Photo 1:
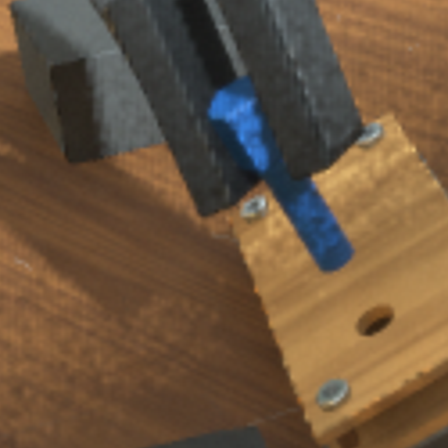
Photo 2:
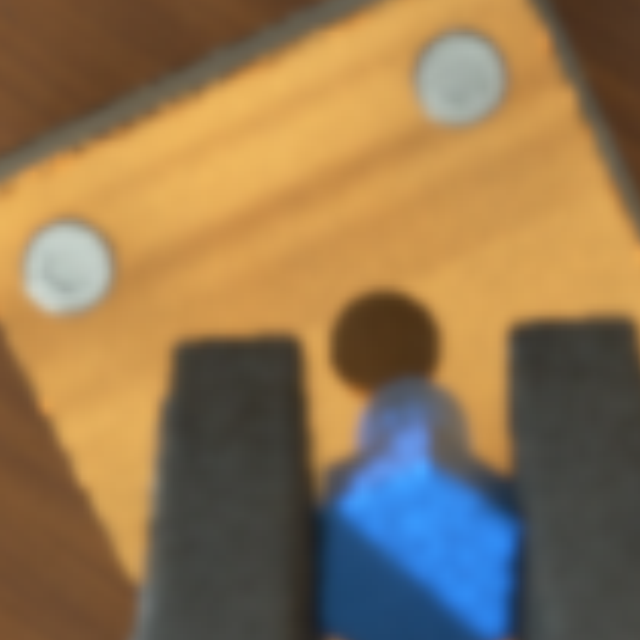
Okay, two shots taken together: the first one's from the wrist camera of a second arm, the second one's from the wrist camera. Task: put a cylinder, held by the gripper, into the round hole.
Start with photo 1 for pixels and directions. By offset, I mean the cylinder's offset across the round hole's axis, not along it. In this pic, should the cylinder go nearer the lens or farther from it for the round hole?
Nearer
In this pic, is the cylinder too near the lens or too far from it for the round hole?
Too far
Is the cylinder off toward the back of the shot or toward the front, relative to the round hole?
Toward the back
